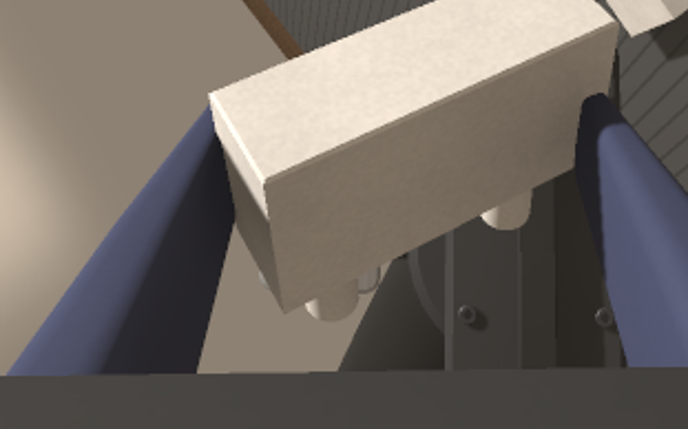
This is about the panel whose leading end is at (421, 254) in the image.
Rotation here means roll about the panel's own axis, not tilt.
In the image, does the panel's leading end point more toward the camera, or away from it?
away

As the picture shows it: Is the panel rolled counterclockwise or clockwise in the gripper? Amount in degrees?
counterclockwise, 30°

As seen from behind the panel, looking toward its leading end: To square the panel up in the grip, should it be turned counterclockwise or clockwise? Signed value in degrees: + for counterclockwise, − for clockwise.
-30

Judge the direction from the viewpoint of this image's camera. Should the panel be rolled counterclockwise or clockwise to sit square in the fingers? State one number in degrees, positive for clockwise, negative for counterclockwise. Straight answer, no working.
30

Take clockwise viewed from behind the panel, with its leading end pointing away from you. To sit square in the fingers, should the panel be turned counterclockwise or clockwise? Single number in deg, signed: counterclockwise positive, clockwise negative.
-30
